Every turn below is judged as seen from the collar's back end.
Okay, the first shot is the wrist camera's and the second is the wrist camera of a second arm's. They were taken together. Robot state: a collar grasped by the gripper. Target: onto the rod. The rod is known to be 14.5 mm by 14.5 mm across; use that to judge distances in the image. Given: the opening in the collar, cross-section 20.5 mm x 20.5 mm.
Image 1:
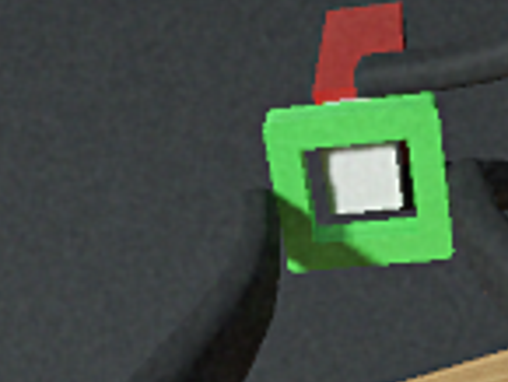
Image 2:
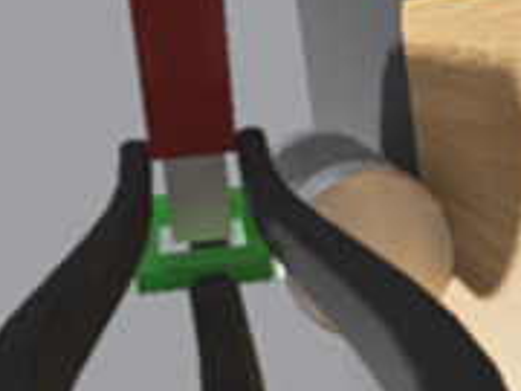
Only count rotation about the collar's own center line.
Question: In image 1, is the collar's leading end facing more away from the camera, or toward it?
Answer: away

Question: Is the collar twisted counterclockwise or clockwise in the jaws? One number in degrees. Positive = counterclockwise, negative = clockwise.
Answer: -0.1
